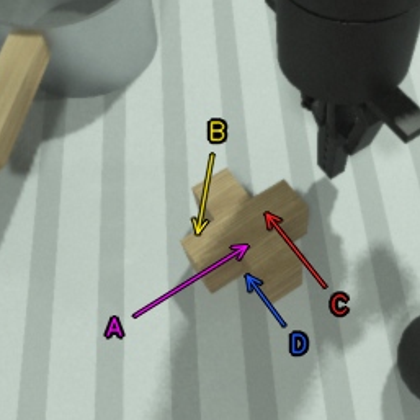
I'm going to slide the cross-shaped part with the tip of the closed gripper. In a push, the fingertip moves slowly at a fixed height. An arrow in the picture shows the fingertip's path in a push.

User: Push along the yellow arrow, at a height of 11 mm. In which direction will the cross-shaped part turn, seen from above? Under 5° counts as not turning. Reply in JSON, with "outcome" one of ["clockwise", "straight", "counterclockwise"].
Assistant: {"outcome": "counterclockwise"}
